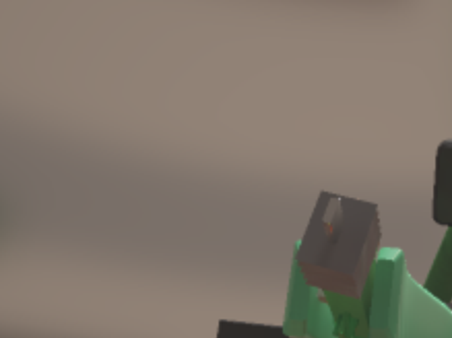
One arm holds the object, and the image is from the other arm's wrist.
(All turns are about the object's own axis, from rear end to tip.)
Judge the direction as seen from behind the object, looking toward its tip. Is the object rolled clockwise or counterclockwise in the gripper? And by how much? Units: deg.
10° counterclockwise

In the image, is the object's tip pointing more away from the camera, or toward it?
Toward
